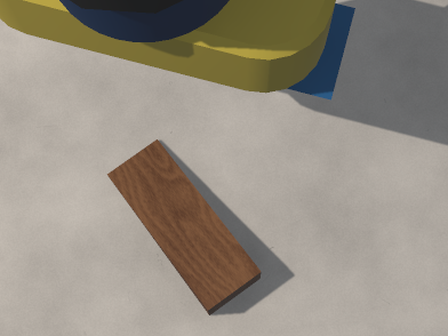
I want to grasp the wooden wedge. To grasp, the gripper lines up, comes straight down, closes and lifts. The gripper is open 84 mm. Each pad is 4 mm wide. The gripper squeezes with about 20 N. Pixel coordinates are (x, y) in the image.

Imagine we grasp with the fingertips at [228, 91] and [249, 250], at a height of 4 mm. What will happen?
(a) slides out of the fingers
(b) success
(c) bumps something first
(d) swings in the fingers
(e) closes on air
c
